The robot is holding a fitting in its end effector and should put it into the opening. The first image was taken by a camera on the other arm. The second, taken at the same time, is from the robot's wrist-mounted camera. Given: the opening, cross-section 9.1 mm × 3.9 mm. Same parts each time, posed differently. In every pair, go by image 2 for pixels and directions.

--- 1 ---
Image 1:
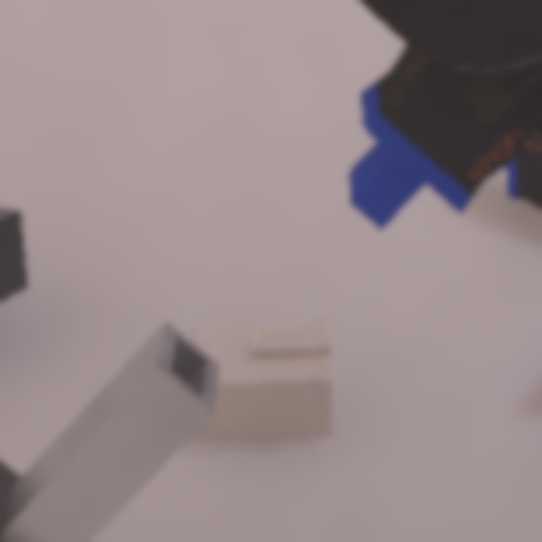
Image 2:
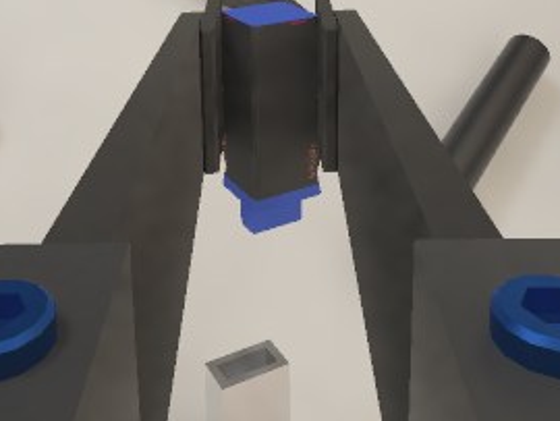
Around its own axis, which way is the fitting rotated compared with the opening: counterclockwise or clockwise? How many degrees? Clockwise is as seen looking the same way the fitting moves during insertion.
counterclockwise, 1°
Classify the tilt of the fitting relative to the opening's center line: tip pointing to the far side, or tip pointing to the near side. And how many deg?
0°
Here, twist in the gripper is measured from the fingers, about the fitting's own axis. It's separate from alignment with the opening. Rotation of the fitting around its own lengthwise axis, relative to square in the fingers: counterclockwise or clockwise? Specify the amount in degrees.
counterclockwise, 30°
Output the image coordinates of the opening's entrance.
[247, 363]
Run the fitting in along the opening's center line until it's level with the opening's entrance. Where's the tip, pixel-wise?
[273, 352]

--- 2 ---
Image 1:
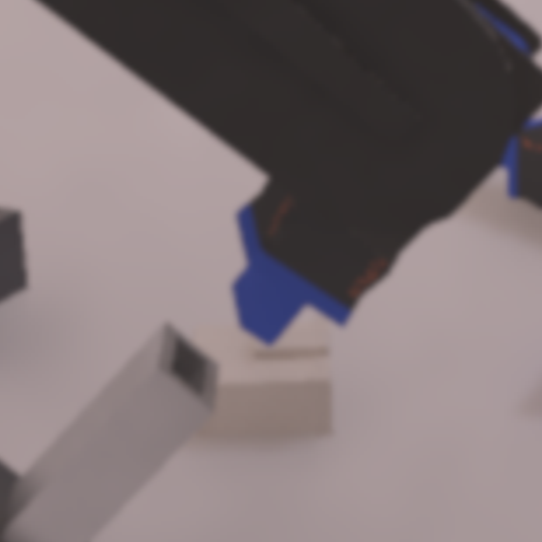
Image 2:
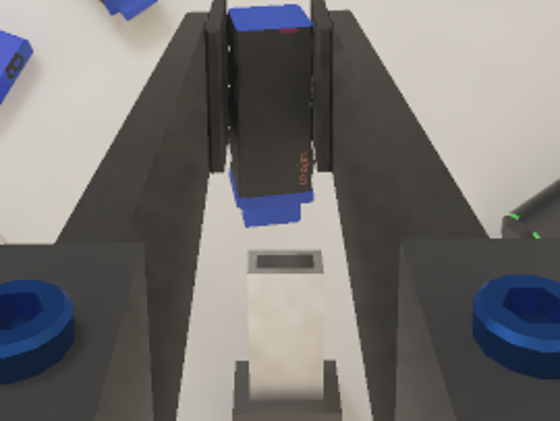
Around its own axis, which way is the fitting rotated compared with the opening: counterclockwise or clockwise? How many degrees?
counterclockwise, 10°
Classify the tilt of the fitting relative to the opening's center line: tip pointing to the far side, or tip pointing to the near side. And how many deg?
far side, 4°
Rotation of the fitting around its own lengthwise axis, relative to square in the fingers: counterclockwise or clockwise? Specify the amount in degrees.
counterclockwise, 10°
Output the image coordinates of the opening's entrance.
[285, 261]
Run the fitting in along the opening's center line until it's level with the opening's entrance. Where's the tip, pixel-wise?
[271, 256]
